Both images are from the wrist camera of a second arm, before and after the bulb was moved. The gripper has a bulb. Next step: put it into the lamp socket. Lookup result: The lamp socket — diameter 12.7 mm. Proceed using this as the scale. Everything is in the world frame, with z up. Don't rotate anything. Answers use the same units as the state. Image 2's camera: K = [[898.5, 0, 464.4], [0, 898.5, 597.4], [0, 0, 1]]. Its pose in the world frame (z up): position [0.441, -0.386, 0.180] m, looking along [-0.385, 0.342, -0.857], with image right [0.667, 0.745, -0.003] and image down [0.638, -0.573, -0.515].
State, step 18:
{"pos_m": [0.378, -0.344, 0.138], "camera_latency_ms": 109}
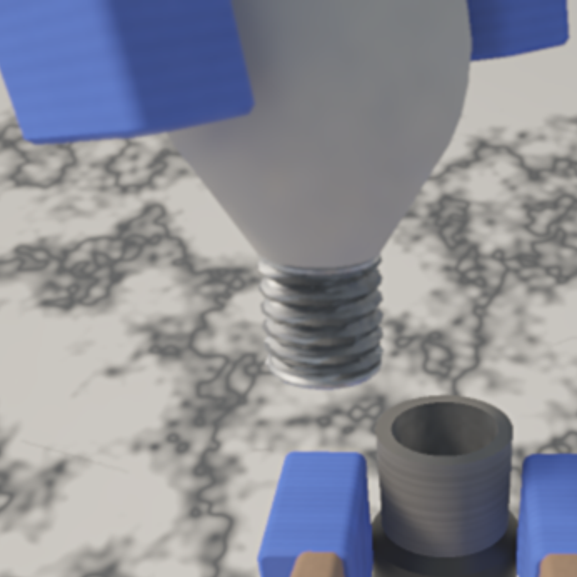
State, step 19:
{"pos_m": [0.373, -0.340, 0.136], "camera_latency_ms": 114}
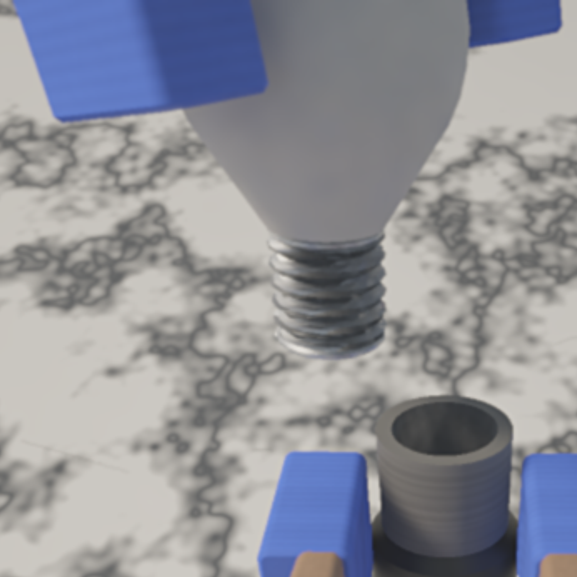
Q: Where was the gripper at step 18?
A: [0.378, -0.344, 0.138]
